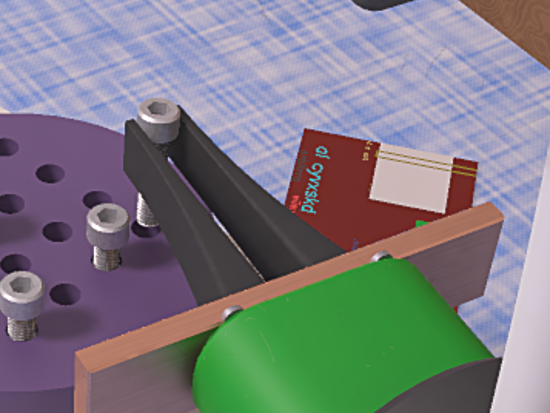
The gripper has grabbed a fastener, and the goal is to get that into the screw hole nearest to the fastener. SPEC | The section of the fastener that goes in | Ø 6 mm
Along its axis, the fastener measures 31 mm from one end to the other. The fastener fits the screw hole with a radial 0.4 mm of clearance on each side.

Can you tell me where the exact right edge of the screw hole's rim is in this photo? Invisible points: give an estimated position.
[161, 229]

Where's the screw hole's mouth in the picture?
[146, 228]

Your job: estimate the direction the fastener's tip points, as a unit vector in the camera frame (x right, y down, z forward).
[-0.12, 0.75, 0.65]

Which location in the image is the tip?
[149, 219]

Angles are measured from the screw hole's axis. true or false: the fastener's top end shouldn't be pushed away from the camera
true

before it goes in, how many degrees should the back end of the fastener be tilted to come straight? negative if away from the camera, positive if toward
+3.1°

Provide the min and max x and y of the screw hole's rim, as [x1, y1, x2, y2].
[130, 218, 161, 238]

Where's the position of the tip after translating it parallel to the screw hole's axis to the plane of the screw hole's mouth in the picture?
[148, 226]

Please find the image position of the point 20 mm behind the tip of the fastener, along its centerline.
[155, 148]

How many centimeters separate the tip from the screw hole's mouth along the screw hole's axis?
0.2 cm
